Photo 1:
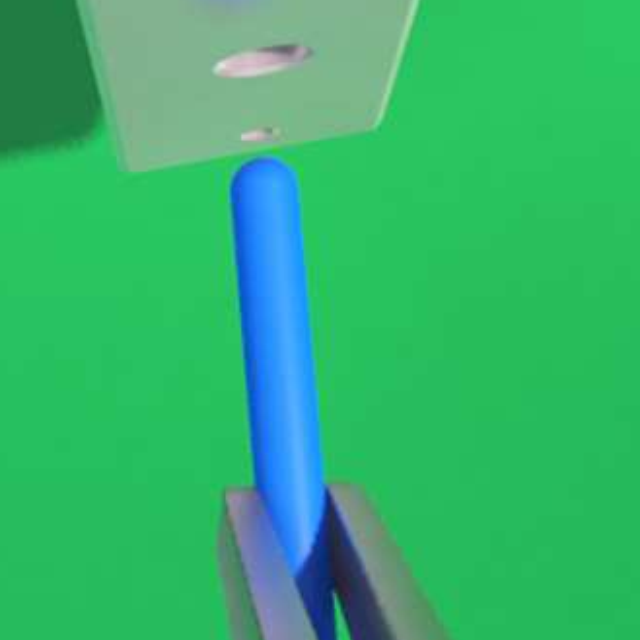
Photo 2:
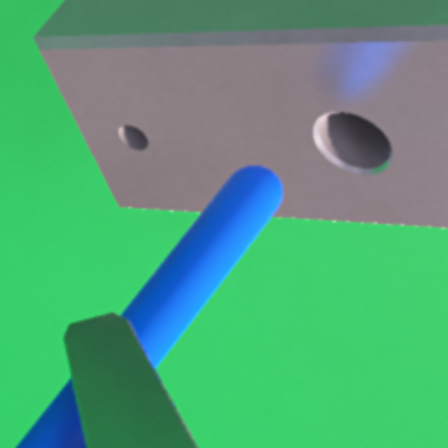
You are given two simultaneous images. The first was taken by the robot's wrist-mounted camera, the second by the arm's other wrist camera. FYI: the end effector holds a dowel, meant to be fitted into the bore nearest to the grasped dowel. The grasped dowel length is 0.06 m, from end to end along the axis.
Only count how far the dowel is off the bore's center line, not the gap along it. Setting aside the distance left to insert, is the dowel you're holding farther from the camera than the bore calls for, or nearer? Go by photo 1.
Farther
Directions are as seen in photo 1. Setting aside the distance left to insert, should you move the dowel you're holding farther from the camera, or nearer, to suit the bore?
Nearer
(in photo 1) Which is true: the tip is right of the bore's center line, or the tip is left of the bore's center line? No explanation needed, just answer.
left
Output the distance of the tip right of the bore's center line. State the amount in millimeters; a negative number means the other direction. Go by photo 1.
-1
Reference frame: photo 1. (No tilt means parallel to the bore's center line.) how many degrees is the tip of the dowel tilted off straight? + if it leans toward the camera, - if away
-3°
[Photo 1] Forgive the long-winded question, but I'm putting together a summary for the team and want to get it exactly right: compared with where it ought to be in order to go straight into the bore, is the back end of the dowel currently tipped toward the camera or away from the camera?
Toward
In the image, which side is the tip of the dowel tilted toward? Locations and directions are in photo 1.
Right
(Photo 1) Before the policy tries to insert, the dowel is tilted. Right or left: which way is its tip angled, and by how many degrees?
Right, 4 degrees
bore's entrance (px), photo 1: (265, 60)
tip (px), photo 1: (260, 158)
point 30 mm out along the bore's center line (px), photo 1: (333, 490)
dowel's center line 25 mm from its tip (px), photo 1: (291, 508)
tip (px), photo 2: (266, 176)
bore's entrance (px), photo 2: (352, 143)
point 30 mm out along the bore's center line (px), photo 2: (172, 393)
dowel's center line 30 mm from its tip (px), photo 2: (83, 410)
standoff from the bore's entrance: 6 mm
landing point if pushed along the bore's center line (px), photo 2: (298, 132)
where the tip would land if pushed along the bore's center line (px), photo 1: (248, 80)
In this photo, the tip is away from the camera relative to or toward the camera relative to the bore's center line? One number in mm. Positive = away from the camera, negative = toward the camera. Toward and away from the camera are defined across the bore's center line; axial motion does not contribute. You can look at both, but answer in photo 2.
2
